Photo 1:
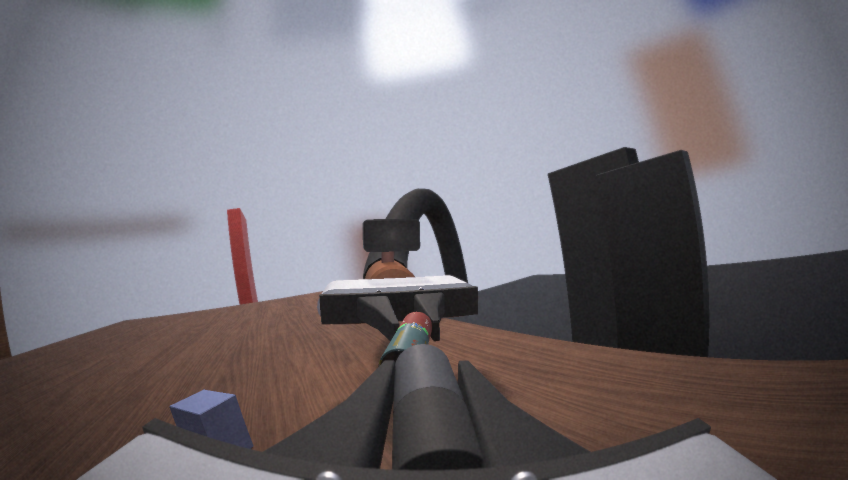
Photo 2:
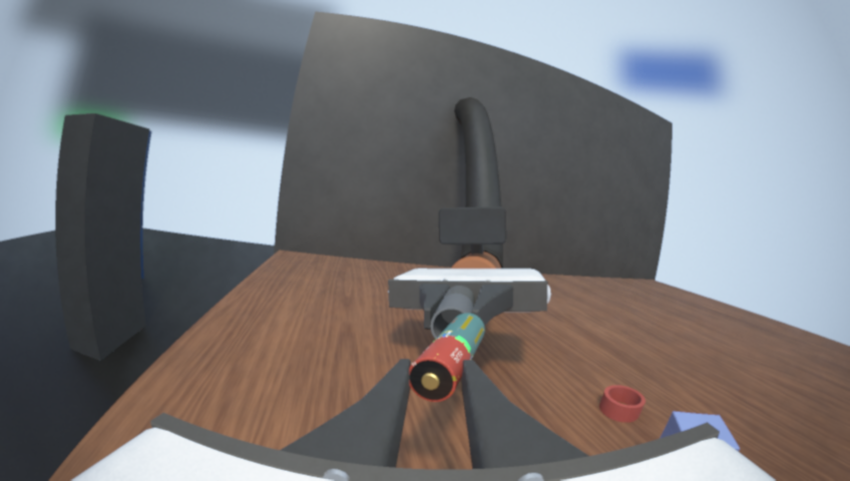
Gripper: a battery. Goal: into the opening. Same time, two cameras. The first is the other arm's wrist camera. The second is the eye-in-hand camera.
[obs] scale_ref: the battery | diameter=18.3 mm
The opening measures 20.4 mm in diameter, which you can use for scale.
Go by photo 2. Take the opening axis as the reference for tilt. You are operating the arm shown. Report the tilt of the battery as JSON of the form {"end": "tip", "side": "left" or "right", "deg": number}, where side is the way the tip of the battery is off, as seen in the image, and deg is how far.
{"end": "tip", "side": "right", "deg": 9}
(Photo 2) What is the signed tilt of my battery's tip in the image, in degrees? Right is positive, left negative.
9°
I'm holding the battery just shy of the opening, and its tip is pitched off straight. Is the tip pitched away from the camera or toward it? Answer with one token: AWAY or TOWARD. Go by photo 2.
TOWARD
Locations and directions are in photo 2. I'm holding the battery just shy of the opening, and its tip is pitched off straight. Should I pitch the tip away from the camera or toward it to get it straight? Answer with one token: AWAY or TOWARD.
AWAY
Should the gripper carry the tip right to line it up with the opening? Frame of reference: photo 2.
no
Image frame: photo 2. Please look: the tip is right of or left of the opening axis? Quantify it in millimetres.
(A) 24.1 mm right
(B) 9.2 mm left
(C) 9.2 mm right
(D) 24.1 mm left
C
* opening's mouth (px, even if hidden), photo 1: (422, 369)
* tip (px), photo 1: (399, 368)
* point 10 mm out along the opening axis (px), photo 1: (421, 360)
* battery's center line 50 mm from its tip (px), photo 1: (414, 333)
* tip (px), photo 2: (468, 329)
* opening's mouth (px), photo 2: (451, 326)
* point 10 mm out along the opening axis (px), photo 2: (449, 332)
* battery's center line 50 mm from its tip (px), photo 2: (442, 365)
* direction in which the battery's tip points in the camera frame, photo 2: [0.32, -0.01, 0.95]
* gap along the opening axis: 2.3 mm
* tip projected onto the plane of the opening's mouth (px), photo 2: (468, 327)
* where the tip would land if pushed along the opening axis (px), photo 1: (399, 371)
